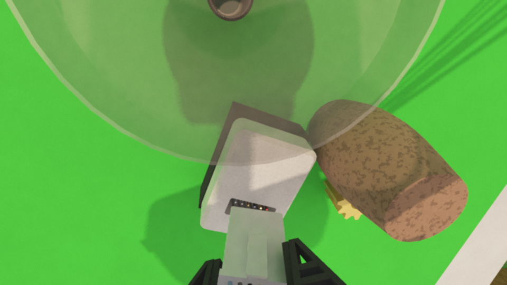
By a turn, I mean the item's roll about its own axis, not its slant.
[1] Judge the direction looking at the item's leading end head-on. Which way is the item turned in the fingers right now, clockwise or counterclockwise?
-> Counterclockwise

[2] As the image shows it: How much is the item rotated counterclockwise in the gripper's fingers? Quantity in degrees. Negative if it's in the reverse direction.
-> -29

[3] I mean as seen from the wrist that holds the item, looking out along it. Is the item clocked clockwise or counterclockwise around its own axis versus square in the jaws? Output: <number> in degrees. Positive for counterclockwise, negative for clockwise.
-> -29
